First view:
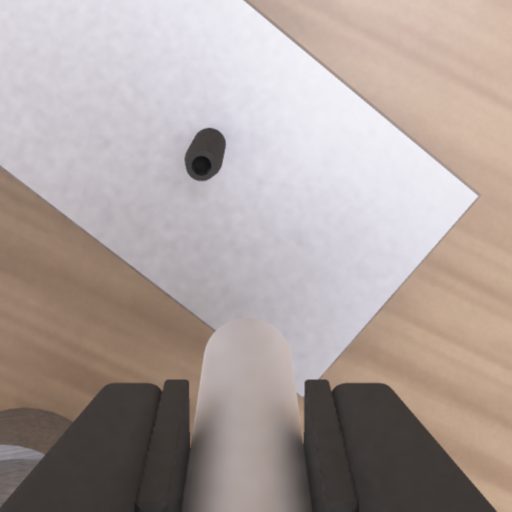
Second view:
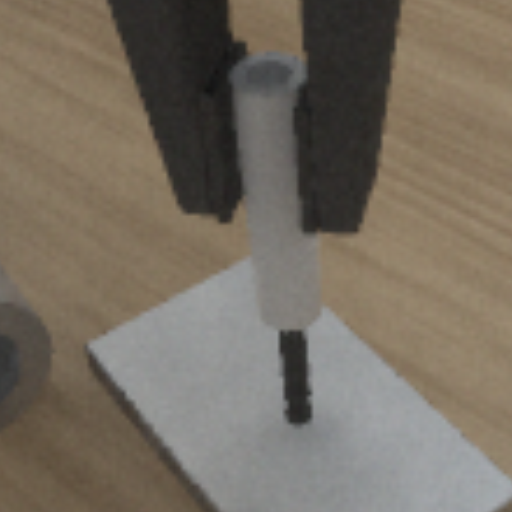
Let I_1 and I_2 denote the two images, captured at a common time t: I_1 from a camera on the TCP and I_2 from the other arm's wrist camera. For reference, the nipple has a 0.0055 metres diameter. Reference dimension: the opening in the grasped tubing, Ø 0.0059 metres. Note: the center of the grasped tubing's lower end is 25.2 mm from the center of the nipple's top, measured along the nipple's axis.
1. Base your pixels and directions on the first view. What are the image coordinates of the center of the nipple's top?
[201, 165]
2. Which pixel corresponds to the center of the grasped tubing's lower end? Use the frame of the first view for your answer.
[247, 359]
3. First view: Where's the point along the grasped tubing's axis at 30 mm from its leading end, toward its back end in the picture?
[247, 494]
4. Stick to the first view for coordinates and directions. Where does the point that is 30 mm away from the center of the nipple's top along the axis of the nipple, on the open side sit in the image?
[186, 205]
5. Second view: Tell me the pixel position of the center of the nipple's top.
[291, 326]
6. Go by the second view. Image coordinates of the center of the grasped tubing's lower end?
[290, 308]
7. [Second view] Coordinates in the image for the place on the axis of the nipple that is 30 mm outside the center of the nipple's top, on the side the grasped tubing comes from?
[280, 200]
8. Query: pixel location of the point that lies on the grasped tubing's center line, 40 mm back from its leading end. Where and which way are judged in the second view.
[270, 93]
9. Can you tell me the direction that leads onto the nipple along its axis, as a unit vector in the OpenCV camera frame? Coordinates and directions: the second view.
[0.08, 0.73, 0.68]
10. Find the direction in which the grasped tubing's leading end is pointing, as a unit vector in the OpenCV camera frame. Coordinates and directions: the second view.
[0.08, 0.73, 0.68]
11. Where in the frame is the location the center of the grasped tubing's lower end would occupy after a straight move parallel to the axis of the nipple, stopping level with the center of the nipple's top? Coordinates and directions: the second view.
[298, 411]
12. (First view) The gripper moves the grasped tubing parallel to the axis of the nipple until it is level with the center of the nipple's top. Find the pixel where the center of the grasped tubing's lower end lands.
[247, 295]
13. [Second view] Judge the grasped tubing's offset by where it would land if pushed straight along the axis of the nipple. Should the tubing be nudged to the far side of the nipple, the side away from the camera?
Yes
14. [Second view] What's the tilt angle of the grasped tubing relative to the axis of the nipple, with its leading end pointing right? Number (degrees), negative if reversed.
0.1
